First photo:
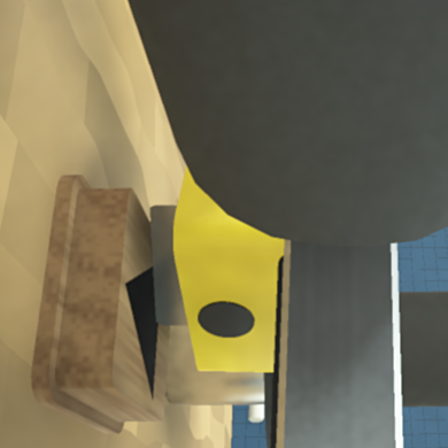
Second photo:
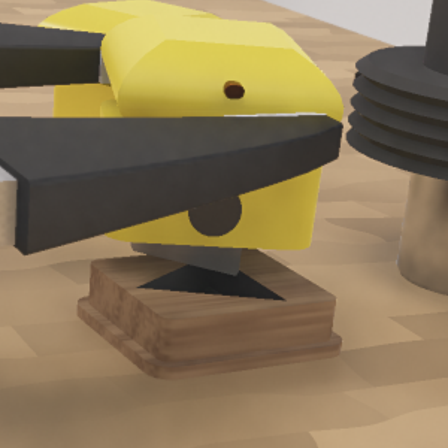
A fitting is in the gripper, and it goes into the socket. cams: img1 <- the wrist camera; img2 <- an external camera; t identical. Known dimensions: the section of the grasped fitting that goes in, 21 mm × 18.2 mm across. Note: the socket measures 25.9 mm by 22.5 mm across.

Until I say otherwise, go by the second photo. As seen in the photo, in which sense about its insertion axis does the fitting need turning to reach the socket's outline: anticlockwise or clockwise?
anticlockwise

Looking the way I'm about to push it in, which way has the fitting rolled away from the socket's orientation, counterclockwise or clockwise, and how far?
Clockwise, 21.2°.
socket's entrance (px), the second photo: (212, 279)
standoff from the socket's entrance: 0.5 mm
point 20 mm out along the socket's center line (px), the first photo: (270, 313)
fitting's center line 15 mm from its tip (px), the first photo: (246, 258)
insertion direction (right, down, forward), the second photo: [-0.08, 0.89, 0.45]
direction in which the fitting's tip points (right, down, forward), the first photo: [-1.00, -0.02, -0.02]

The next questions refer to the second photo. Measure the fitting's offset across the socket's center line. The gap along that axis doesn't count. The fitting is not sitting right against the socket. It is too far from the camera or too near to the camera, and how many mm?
Too far from the camera, by 11.8 mm.
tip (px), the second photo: (196, 254)
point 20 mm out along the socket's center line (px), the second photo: (223, 166)
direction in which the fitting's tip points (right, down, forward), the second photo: [-0.10, 0.87, 0.48]
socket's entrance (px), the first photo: (148, 314)

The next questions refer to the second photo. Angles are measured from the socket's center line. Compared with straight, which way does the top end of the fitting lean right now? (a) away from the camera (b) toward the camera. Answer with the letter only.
b

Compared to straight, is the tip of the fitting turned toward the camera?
No
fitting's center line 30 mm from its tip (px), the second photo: (214, 88)
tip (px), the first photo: (160, 256)
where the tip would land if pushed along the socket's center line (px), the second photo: (196, 257)
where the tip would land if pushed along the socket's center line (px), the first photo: (157, 256)
